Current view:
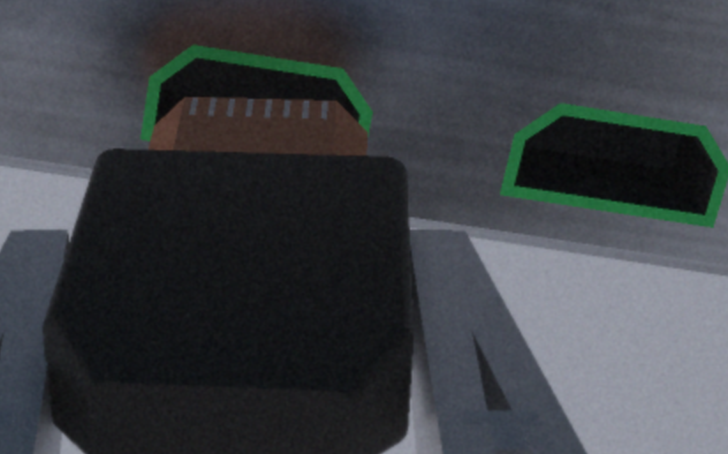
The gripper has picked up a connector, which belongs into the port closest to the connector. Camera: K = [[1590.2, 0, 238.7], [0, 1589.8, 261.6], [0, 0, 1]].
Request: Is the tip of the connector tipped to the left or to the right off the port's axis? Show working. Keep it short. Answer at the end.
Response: Tip at [260, 135]
30 mm back along its center line: [235, 318]
If it were straight, that would be at [265, 269]
The difference has a component of 32.7 px to the left
At about 13.66 px/mm, that's 32.7 / 13.66 = 2.4 mm
Its back end leans asin(2.4 / 30) = 5° that way, so its tip points to the right
Answer: Right
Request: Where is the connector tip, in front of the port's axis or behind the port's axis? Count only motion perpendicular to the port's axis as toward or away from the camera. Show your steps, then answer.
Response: Tip at [260, 135], port at [259, 107]
Gap along the axis ≈ 11.3 mm
Pushed straight in, it lands at [258, 97]
Its miss has a component of 10.1 px toward the viewer
Scale that way ≈ 9.91 px/mm
Offset = 10.1 / 9.91 = 1.0 mm
Answer: In front
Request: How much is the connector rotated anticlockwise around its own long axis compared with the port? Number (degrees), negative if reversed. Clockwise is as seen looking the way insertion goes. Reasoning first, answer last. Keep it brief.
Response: Across its tip, its midline runs from [154, 132] to [366, 138]
Matched to the port, that would run from [155, 117] to [364, 153]
So it's rolled about 9° anticlockwise
Answer: 9
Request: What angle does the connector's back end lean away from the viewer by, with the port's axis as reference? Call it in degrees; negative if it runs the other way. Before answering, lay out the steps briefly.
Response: Tip at [260, 135]
30 mm back along its center line: [235, 318]
If it were straight, that would be at [265, 269]
The difference has a component of 49.1 px away from the viewer
At about 12.42 px/mm, that's 49.1 / 12.42 = 4.0 mm
Its back end leans asin(4.0 / 30) = 8° that way, so its tip points toward the viewer
Answer: 8
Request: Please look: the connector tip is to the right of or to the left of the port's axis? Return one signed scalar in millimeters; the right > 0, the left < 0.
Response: 0.0
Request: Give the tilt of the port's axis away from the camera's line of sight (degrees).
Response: 18
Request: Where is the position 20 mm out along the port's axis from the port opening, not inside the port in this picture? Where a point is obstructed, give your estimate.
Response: [262, 179]
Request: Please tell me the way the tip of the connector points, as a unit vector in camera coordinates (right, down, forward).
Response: [0.07, -0.52, 0.85]
